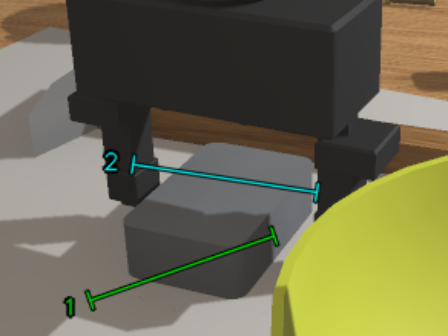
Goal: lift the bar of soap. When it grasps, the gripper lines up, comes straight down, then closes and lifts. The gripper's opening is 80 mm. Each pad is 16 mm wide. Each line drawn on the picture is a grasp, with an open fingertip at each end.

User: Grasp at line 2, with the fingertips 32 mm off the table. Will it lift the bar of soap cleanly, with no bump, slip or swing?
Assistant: No
